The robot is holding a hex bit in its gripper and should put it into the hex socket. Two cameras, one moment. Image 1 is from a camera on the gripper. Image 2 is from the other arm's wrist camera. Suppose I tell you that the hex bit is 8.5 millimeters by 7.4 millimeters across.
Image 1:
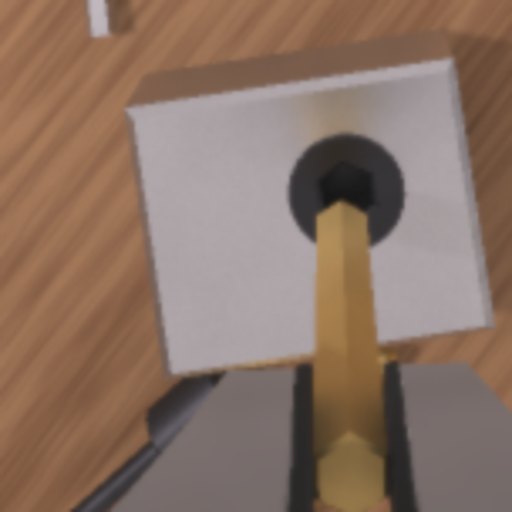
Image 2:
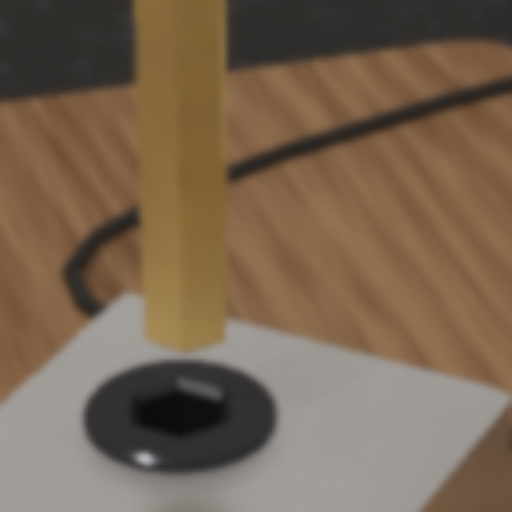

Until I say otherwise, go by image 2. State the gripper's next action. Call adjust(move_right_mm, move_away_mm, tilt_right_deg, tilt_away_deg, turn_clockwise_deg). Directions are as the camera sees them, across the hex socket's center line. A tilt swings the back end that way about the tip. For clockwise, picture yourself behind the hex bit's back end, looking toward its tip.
adjust(-0.7, 1.7, 0, 0, -6)
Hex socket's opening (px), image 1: (346, 195)
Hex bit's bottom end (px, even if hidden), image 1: (341, 228)
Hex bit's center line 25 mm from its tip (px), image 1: (344, 303)
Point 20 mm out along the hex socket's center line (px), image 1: (349, 245)
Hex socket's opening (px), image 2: (179, 407)
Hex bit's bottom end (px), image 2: (186, 332)
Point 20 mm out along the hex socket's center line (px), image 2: (175, 221)
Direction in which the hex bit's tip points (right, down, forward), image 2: [0.01, 0.83, 0.55]
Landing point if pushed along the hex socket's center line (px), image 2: (187, 417)
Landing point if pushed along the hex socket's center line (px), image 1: (340, 205)
